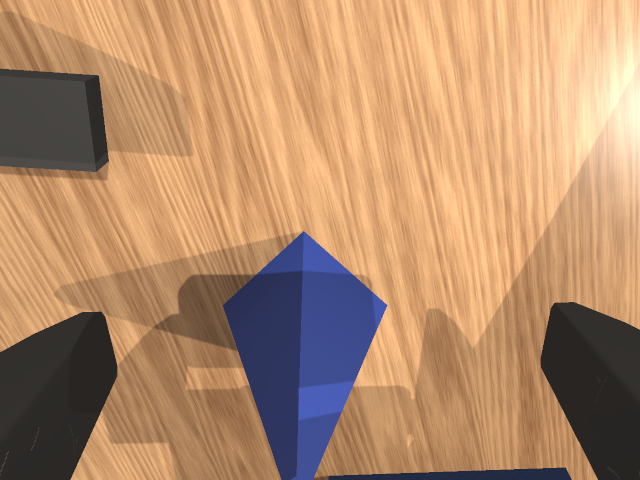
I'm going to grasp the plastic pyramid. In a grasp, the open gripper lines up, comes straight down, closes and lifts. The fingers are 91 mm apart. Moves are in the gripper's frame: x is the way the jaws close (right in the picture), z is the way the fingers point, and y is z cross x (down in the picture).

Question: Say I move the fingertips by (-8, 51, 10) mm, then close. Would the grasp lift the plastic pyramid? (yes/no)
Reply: yes
